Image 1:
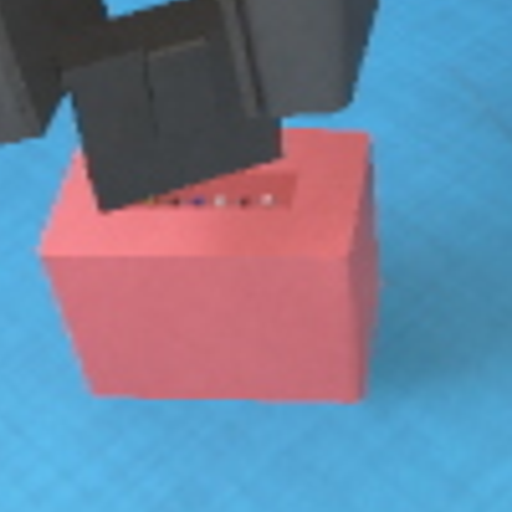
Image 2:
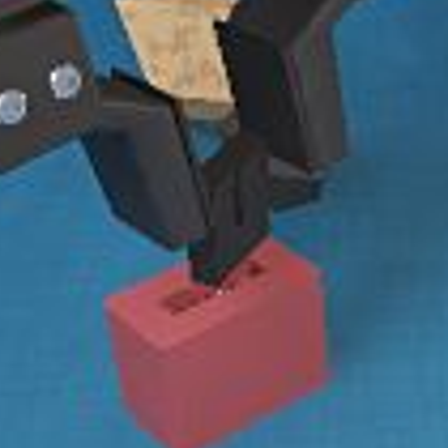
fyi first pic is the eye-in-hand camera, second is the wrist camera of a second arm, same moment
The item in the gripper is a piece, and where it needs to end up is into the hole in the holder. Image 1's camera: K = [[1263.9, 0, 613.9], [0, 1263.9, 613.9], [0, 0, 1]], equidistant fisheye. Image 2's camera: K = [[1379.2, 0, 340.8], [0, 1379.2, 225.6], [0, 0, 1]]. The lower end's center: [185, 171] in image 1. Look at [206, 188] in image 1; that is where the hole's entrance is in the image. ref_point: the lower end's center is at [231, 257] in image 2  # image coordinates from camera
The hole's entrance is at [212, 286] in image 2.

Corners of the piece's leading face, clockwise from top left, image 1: [89, 182], [267, 128], [283, 161], [100, 217]
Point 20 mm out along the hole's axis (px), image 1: [177, 32]
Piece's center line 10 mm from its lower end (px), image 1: [174, 92]
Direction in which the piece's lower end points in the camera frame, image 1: [-0.16, 0.43, 0.89]
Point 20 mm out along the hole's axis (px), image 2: [197, 183]
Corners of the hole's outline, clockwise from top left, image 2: [156, 301], [248, 258], [267, 271], [174, 315]
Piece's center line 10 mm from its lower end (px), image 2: [228, 204]
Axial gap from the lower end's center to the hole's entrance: 8.4 mm
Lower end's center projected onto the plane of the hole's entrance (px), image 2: [237, 300]
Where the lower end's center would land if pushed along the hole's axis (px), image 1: [198, 233]
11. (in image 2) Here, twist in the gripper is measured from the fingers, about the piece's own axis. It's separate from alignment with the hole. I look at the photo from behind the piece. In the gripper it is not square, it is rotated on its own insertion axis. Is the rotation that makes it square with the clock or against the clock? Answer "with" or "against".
with
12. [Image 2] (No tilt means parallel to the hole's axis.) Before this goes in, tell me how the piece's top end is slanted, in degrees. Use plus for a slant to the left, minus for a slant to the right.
-4°
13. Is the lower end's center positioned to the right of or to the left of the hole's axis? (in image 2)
Right
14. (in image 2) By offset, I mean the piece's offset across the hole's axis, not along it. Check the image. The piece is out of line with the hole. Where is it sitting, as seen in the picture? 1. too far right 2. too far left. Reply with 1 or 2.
1
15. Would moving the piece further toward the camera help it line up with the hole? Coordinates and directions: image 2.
No
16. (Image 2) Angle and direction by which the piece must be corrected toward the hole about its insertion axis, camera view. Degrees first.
28° clockwise
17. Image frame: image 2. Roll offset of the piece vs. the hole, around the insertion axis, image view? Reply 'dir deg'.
ccw 28
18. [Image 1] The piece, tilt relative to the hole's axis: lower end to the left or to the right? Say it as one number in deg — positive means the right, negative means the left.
-2
